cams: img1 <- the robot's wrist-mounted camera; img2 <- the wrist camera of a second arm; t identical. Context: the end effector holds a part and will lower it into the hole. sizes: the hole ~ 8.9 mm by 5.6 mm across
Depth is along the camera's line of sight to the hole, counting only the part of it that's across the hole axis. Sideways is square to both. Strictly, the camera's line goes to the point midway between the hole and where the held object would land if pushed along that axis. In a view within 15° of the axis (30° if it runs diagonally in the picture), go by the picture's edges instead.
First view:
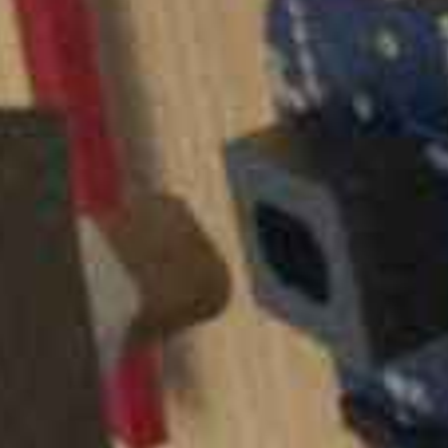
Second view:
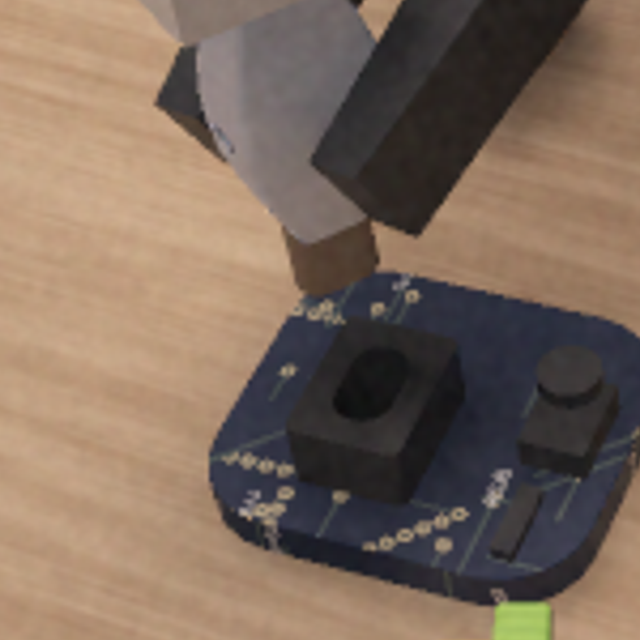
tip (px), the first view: (196, 253)
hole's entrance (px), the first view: (291, 252)
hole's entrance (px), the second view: (372, 383)
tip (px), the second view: (338, 273)
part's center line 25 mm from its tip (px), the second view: (284, 42)
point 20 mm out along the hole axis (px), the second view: (341, 227)
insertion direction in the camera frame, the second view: [0.07, 0.72, 0.68]
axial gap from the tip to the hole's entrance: 8.2 mm
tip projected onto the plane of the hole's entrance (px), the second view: (350, 336)
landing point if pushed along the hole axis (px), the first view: (316, 204)
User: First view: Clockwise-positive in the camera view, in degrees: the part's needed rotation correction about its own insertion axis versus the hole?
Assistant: -38°
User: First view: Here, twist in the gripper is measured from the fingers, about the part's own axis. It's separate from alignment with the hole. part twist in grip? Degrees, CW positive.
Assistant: +21°
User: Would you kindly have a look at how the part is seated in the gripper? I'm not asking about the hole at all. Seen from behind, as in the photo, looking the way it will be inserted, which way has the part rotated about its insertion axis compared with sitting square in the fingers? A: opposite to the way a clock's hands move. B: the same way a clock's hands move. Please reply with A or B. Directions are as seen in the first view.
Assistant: B
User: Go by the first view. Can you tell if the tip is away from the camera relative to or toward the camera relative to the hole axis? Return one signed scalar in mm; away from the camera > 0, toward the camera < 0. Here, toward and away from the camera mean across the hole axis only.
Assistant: -6.1
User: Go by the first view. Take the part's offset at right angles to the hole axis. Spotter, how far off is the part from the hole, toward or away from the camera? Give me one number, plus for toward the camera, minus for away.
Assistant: +6.1 mm
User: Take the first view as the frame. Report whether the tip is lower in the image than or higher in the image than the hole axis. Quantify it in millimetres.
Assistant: higher, 2.0 mm
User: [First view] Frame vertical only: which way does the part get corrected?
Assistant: Toward the bottom
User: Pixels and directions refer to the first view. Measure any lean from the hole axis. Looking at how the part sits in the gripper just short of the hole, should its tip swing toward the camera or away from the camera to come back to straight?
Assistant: Its tip should swing 8° toward the camera.
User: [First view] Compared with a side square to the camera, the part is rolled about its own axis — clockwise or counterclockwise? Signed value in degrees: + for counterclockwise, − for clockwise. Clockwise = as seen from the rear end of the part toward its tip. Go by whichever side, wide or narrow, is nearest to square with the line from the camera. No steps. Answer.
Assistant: 31
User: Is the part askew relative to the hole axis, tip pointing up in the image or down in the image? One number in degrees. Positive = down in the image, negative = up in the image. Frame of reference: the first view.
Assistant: 3
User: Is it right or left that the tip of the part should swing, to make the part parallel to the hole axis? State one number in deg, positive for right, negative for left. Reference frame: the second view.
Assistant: -1
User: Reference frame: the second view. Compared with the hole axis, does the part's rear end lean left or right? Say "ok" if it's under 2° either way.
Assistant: ok
